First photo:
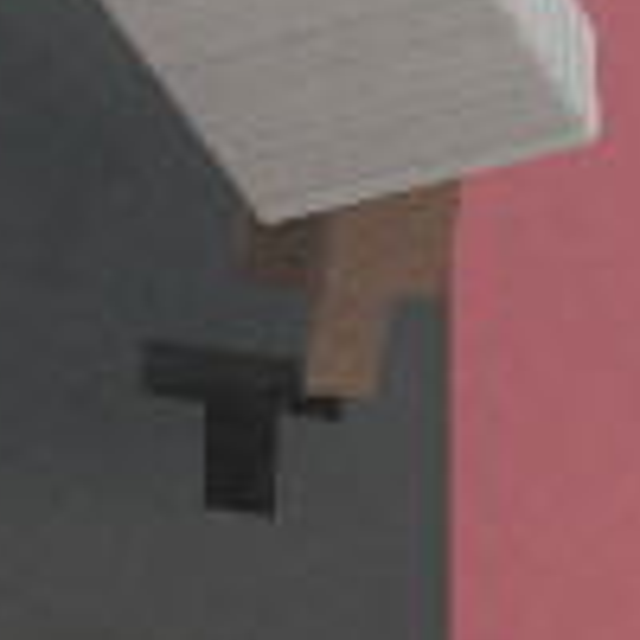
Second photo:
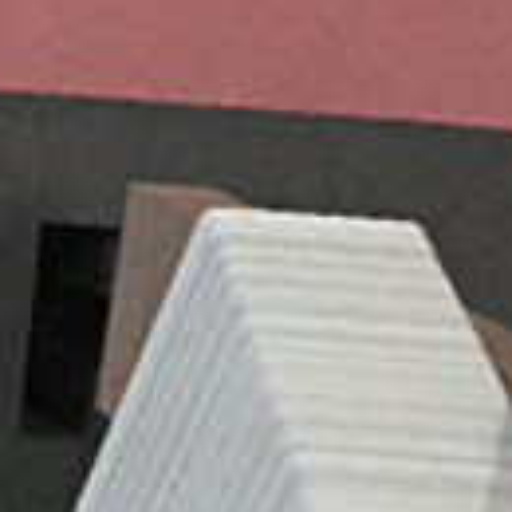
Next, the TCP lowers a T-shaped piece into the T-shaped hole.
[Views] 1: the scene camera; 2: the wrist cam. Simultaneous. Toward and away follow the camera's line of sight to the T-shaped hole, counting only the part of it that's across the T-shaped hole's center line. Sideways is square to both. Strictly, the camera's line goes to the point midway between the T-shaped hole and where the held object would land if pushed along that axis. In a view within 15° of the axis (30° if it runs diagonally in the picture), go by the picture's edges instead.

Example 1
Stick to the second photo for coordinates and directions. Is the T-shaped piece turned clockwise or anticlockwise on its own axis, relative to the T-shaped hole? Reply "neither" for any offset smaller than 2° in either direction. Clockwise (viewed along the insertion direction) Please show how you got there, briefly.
Across its leading end, its midline runs from (214, 402) to (246, 201)
Matched to the T-shaped hole, that would run from (214, 402) to (246, 201)
So it's rolled about 0°
=> neither
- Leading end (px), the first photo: (337, 324)
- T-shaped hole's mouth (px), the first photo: (241, 430)
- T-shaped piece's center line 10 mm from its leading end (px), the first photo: (354, 229)
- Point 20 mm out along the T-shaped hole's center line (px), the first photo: (302, 253)
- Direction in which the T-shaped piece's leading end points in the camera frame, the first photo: [0.03, 0.64, 0.77]
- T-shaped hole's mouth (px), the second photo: (143, 339)
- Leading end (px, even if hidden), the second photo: (230, 302)
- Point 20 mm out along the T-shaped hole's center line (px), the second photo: (272, 384)
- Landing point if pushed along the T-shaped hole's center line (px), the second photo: (149, 279)
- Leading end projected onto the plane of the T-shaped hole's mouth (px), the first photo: (296, 438)
